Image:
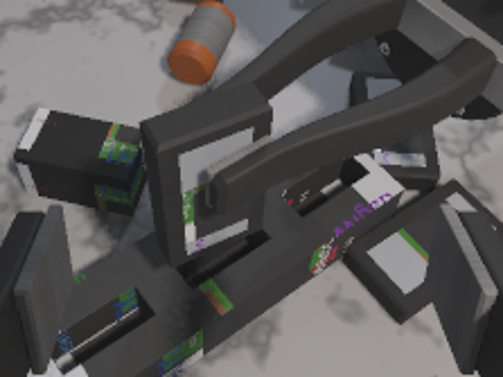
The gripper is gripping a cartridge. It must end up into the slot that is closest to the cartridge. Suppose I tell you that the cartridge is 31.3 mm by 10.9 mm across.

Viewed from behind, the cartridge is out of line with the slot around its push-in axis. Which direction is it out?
Clockwise
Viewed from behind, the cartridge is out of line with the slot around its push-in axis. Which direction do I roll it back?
Counterclockwise
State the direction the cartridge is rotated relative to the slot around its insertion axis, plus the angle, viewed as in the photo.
clockwise, 10°
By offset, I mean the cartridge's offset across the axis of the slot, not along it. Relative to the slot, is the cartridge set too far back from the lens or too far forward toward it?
Too far forward toward the lens, 4 mm.
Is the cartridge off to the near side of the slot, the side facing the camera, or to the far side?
near
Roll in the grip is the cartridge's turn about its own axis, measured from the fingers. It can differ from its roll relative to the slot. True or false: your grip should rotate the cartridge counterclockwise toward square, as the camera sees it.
True
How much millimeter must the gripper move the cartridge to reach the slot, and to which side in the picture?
4 mm to the right
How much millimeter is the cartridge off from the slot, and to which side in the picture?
4 mm to the left
